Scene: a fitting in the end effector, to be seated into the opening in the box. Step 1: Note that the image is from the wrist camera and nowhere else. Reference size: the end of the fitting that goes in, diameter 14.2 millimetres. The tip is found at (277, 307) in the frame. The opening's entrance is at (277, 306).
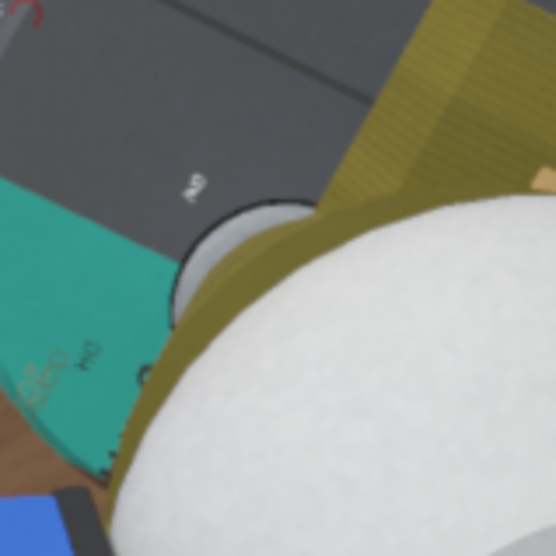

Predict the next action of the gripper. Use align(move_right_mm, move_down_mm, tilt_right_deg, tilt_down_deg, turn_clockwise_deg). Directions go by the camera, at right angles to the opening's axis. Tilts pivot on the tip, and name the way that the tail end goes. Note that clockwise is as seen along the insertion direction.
align(0.0, 0.0, 0, 0, 0)
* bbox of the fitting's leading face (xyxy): [177, 208, 378, 403]
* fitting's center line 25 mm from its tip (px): (355, 405)
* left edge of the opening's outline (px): (169, 305)

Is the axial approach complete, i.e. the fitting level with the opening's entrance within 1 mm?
yes
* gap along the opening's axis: 0.02 cm
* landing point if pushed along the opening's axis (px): (277, 306)
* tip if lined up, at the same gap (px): (278, 306)
